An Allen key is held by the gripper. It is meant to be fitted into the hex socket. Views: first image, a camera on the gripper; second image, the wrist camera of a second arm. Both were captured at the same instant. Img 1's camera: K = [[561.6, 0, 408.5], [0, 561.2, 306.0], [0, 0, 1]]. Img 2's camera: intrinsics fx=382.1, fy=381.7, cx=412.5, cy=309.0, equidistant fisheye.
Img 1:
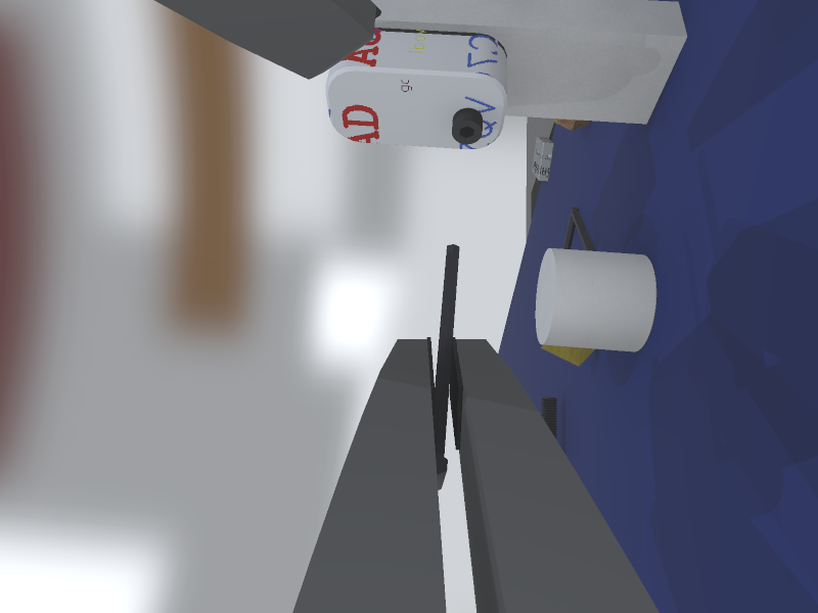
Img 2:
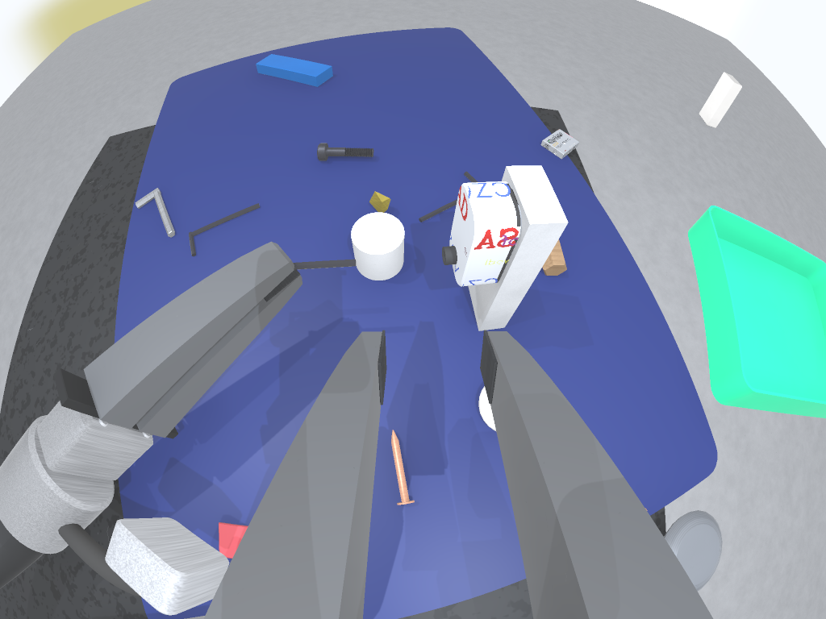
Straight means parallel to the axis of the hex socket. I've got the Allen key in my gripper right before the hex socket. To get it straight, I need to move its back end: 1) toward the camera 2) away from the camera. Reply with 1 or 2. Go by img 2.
1

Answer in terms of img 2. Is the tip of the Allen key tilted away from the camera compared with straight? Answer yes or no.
no

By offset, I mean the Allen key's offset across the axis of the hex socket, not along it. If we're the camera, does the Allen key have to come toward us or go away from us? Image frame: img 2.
away from us

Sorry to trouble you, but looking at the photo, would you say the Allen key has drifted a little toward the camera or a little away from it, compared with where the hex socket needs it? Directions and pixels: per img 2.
toward

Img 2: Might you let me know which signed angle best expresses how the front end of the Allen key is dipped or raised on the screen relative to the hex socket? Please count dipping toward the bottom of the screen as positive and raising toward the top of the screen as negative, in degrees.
+4°
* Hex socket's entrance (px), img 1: [467, 132]
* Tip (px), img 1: [453, 247]
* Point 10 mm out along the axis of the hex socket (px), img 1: [465, 156]
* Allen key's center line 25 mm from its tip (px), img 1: [446, 331]
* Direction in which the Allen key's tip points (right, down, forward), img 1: [0.10, -0.89, 0.44]
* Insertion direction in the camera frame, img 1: [0.09, -0.86, 0.50]
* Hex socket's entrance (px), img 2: [443, 256]
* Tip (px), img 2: [355, 262]
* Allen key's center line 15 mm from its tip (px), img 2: [325, 264]
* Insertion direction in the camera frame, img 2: [0.99, -0.12, 0.09]
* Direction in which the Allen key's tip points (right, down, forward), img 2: [1.00, -0.05, 0.08]
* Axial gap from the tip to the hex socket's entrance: 43.9 mm
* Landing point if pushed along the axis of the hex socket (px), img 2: [444, 253]
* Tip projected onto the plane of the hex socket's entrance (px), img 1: [460, 132]
